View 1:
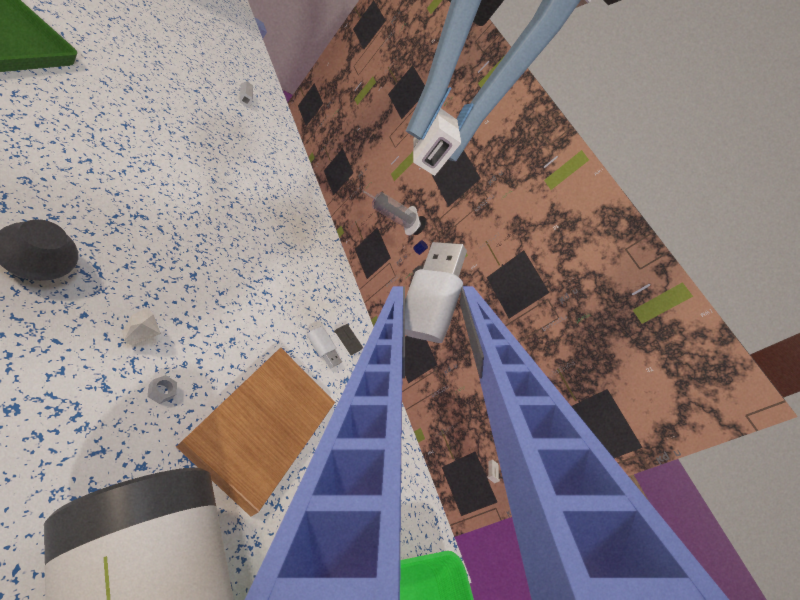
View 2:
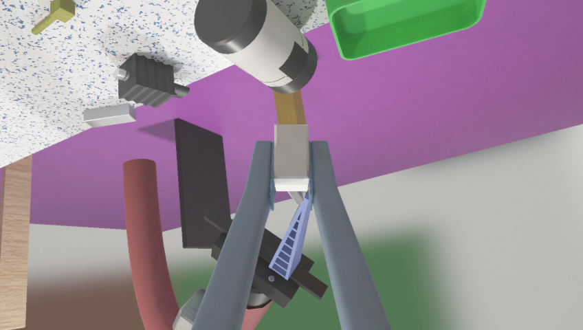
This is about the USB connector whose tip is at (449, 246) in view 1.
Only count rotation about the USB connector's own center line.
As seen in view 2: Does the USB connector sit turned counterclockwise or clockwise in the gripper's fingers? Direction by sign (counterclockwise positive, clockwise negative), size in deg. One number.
-28.2
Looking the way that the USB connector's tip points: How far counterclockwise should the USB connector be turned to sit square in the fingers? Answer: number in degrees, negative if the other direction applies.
-28.2
